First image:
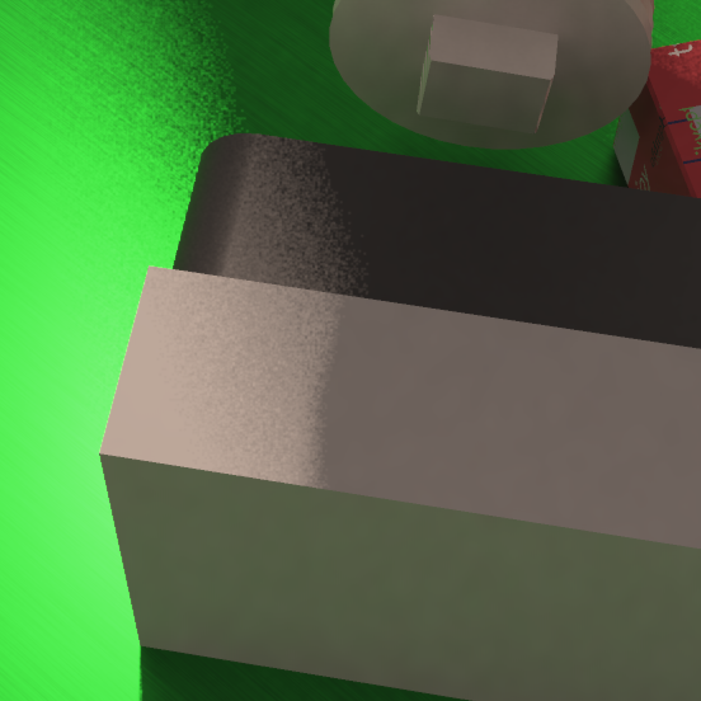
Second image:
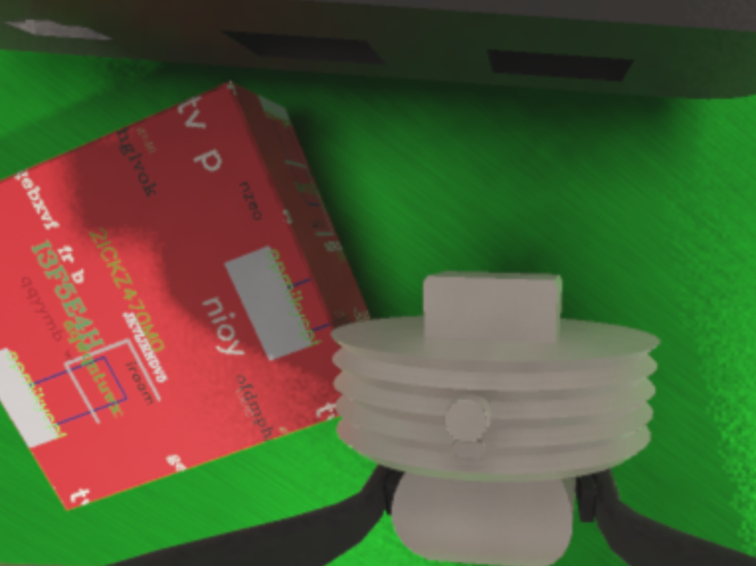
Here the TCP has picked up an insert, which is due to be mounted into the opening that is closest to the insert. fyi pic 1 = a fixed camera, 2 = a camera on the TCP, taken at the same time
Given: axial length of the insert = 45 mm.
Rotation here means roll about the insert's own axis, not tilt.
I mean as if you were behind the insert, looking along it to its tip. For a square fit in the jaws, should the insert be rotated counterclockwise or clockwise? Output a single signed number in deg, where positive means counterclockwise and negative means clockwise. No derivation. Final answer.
-5
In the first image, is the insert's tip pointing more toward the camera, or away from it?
toward
